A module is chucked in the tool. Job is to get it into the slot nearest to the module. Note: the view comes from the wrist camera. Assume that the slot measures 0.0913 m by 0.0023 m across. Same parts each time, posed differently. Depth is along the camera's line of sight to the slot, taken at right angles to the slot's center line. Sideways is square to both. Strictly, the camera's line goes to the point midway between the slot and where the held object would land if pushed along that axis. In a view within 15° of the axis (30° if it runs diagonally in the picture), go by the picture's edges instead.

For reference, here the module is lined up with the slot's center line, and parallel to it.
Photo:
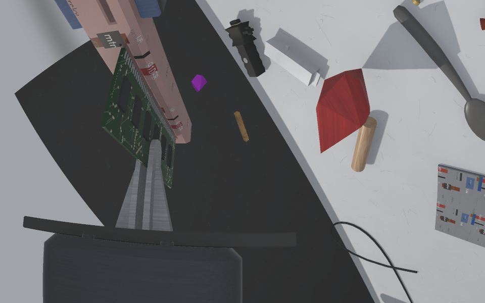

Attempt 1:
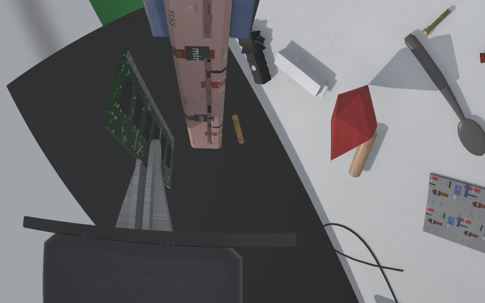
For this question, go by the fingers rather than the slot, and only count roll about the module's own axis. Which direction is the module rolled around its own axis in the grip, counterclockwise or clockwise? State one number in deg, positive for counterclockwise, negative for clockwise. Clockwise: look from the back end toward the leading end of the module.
-1
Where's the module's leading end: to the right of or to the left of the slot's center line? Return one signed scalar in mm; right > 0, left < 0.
-29
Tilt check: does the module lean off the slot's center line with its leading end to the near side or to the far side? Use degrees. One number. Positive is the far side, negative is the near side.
0
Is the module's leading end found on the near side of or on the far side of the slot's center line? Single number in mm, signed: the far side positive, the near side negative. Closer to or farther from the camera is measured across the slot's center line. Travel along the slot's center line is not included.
-6
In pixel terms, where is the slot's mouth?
(208,112)
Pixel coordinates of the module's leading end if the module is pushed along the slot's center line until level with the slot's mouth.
(155,101)
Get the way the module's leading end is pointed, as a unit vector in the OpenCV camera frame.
[0.00, -0.94, 0.33]

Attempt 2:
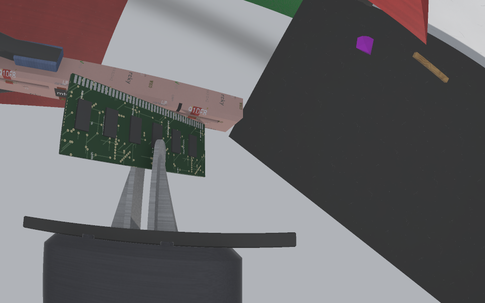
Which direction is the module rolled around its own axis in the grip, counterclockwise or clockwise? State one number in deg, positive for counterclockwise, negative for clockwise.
29
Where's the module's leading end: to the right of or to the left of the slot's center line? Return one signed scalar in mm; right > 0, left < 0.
3
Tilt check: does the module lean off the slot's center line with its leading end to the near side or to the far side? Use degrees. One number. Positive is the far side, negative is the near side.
-7
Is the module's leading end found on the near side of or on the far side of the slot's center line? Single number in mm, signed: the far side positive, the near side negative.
-16
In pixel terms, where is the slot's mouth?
(144,106)
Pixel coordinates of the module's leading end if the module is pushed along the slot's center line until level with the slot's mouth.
(152,92)
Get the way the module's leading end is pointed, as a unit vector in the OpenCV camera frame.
[-0.03, -0.98, 0.20]

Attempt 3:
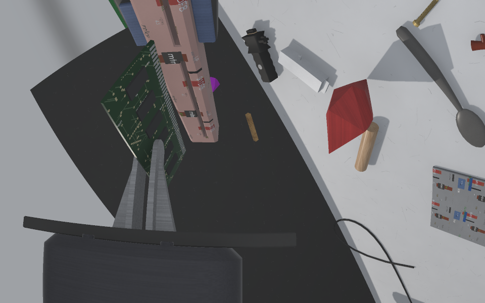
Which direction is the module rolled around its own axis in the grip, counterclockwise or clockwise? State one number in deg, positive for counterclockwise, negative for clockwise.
-2
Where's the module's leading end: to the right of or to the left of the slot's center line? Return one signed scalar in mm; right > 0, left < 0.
-14
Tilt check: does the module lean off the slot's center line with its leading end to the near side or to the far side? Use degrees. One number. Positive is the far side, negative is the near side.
4
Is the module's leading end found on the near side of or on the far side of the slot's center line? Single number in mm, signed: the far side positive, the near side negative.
-23
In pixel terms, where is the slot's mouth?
(196,108)
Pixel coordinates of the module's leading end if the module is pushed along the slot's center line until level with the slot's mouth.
(175,86)
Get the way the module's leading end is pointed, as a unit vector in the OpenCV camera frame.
[0.35, -0.82, 0.45]

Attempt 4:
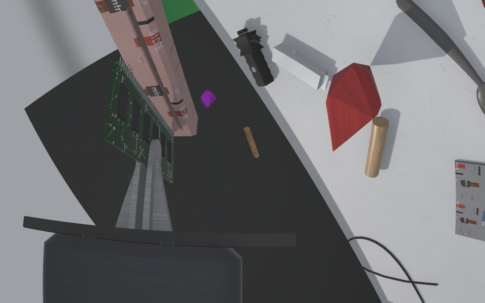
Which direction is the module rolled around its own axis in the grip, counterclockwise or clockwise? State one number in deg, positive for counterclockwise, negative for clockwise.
0
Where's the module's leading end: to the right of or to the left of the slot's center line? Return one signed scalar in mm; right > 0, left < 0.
-1
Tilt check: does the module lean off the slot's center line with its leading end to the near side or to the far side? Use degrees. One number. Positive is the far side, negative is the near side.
-9
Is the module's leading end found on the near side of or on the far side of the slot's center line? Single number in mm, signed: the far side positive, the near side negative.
8
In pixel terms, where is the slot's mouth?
(159,81)
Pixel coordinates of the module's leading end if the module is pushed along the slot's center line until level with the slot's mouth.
(154,90)
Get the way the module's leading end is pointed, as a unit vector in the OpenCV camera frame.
[-0.06, -0.97, 0.25]

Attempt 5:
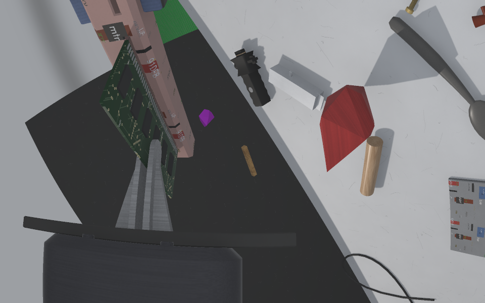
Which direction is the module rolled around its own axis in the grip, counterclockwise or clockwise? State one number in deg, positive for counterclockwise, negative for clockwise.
2
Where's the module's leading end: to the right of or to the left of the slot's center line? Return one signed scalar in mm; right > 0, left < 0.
0
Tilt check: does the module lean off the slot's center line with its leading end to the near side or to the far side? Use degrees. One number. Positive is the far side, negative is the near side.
0
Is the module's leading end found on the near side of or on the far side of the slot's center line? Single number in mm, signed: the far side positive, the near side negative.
0
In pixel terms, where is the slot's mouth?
(156,106)
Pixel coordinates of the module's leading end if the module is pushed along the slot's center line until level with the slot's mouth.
(156,106)
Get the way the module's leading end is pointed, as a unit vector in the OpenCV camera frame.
[0.00, -0.87, 0.49]

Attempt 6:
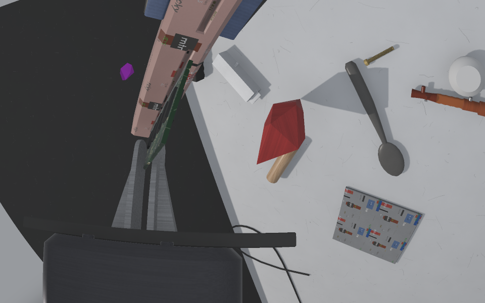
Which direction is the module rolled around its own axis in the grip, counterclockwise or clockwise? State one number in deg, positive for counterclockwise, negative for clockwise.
-27
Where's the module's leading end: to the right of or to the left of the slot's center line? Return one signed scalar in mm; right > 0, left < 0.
0
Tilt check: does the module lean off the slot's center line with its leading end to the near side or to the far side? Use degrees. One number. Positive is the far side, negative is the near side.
-4
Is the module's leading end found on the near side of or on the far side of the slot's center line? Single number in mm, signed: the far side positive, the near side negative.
-8
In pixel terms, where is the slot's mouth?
(166,101)
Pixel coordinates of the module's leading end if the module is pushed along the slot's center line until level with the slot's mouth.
(167,94)
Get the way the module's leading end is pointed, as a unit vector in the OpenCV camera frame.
[0.19, -0.93, 0.32]
